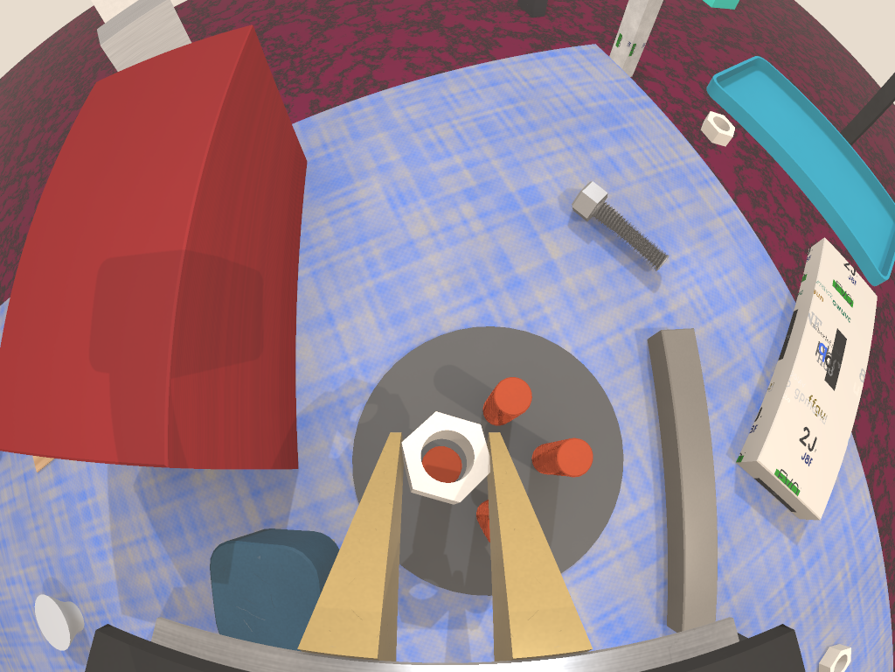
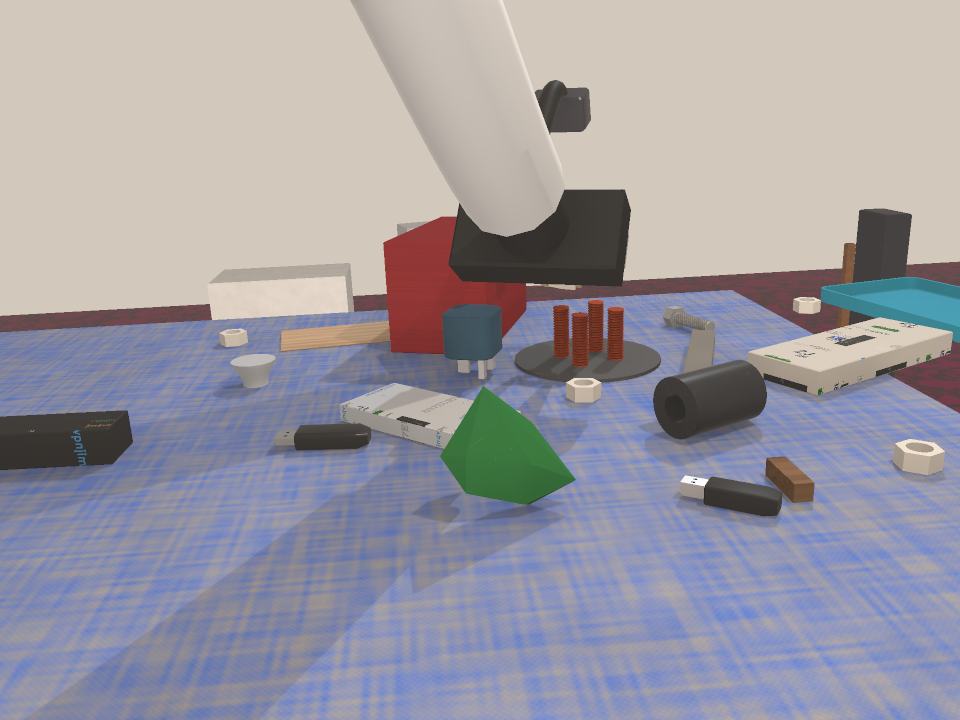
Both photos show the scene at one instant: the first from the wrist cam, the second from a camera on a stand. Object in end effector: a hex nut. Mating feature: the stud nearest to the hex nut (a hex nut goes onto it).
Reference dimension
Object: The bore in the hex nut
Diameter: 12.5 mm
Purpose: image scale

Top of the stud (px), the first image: (441, 466)
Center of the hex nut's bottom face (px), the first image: (442, 462)
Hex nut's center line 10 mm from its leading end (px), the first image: (447, 456)
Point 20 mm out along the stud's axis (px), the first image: (440, 467)
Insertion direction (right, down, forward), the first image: [0.00, 0.30, 0.96]
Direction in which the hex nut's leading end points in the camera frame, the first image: [-0.12, 0.44, 0.89]
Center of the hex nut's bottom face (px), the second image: (561, 287)
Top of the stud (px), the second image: (561, 306)
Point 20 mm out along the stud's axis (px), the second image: (560, 279)
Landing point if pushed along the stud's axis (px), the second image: (562, 306)
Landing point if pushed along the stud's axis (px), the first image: (442, 462)

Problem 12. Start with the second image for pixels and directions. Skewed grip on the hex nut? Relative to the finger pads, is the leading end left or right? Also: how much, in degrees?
Hard to tell from this view: somewhere between 52 deg left and 29 deg right. A closer look or another angle would help.

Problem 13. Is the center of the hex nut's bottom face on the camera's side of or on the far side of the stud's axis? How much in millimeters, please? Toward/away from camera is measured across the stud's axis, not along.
Far side, 1.0 mm

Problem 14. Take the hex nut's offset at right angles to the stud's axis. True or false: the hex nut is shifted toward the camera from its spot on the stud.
False

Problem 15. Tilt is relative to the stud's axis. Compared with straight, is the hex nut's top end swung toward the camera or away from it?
The top end is swung away from the camera.

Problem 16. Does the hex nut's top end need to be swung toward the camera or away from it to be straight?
The top end needs to be swung toward the camera.

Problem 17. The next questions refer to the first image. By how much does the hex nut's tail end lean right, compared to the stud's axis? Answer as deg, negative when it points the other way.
7

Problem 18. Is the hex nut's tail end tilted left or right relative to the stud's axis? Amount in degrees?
Right, 7 deg

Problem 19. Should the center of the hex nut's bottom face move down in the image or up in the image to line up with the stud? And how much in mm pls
Down, 1.1 mm

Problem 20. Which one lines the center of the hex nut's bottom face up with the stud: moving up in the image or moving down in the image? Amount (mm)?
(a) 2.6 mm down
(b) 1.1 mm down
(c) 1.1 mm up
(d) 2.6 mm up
b
